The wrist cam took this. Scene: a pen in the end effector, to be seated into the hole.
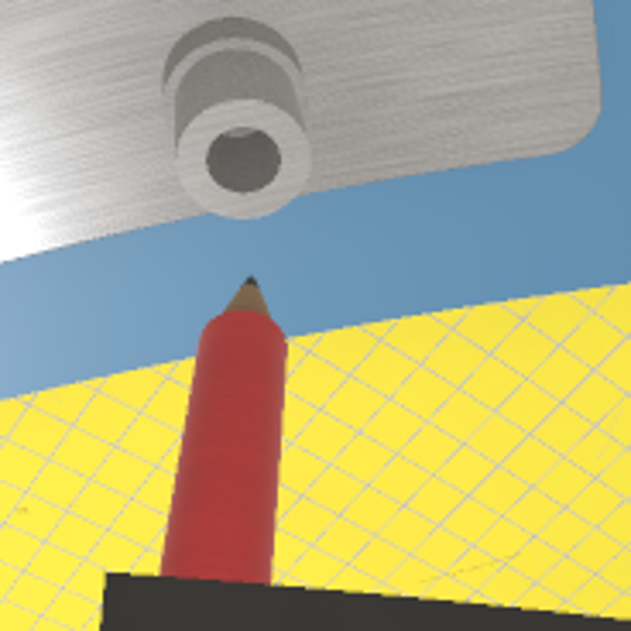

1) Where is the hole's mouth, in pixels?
(243, 160)
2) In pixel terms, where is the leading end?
(251, 279)
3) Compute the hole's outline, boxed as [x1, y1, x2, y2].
[206, 127, 280, 192]
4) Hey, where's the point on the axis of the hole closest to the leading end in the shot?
(258, 276)
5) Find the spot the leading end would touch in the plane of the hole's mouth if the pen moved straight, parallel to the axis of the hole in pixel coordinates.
(237, 162)
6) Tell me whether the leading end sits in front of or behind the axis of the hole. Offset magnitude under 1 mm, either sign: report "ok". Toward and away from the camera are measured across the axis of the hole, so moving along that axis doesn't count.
ok
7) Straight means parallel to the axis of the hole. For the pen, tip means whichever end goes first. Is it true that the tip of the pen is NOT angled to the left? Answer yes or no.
yes
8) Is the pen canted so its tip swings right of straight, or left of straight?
Right
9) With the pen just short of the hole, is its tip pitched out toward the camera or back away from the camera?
Back away from the camera
